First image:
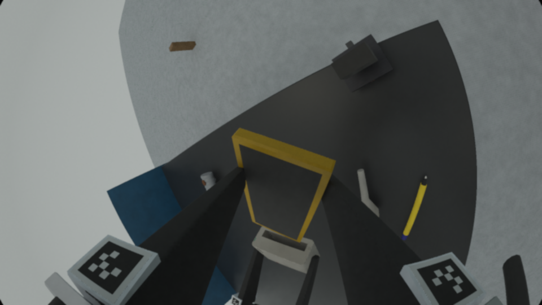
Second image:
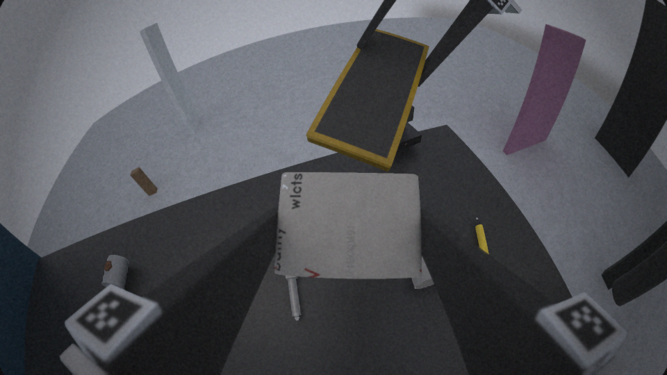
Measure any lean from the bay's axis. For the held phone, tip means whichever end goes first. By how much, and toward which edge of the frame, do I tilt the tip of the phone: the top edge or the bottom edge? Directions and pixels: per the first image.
9° toward the bottom edge
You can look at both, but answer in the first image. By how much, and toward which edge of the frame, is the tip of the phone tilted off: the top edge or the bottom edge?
9° toward the top edge
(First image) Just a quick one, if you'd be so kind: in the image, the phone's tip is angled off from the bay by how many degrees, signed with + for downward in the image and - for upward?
-9°
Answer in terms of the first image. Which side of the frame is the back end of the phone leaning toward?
Right
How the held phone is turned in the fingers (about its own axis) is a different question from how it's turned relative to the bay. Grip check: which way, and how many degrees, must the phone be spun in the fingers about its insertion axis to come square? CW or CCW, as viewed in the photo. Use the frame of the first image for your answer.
CCW 22°
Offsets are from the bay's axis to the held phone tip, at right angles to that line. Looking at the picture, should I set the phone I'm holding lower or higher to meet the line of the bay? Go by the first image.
lower
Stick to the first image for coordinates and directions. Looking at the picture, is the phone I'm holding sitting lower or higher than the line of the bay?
higher
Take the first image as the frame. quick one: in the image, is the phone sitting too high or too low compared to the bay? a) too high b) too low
a
